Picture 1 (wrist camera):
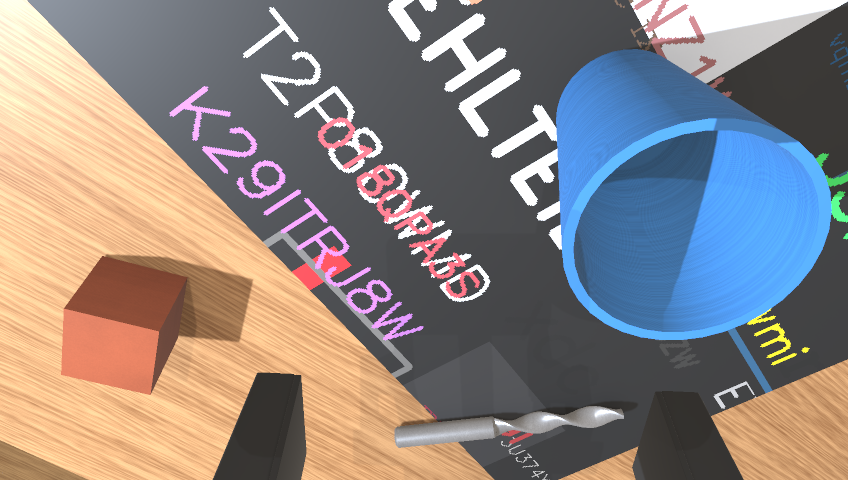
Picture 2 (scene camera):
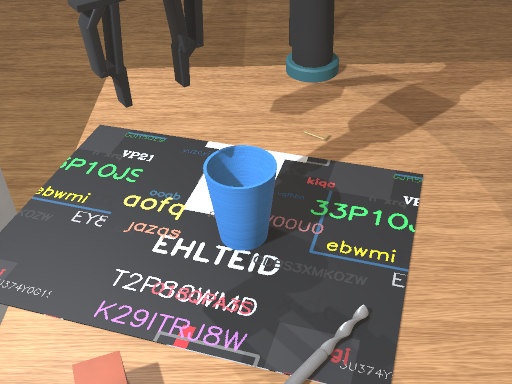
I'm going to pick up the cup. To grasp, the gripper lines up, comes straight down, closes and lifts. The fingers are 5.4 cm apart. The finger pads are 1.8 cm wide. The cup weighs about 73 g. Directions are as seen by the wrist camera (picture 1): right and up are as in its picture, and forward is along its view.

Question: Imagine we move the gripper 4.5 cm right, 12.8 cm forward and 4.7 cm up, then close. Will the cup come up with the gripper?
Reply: Yes.

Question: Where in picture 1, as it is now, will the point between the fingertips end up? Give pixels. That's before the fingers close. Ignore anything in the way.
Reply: (578, 188)

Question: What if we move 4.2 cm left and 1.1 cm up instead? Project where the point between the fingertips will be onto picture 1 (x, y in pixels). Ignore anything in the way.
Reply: (211, 355)

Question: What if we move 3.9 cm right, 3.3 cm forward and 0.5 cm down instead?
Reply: (651, 403)

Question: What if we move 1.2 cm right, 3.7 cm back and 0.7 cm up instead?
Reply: (615, 448)

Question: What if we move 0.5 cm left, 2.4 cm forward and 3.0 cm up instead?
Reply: (438, 233)
